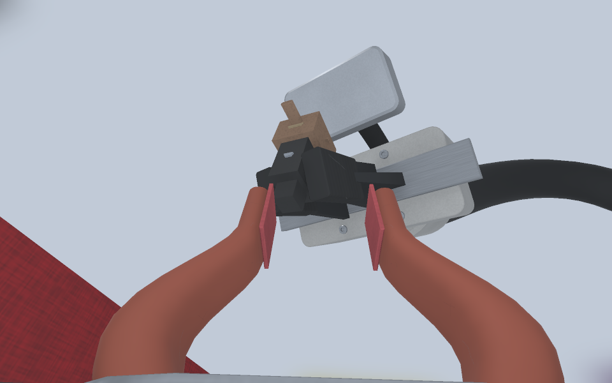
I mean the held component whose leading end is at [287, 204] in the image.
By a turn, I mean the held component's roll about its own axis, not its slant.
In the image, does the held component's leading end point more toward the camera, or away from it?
toward
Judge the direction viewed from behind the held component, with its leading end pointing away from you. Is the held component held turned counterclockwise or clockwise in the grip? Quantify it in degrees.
counterclockwise, 12°
